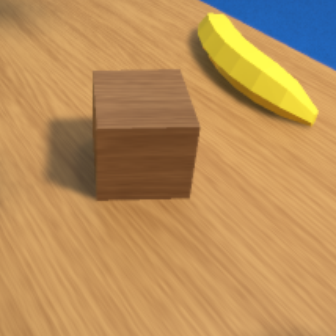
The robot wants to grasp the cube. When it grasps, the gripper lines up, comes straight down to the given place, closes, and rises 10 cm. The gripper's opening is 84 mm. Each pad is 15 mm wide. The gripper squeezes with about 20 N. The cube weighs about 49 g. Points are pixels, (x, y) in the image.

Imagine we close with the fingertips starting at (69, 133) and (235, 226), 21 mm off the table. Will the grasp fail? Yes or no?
Yes
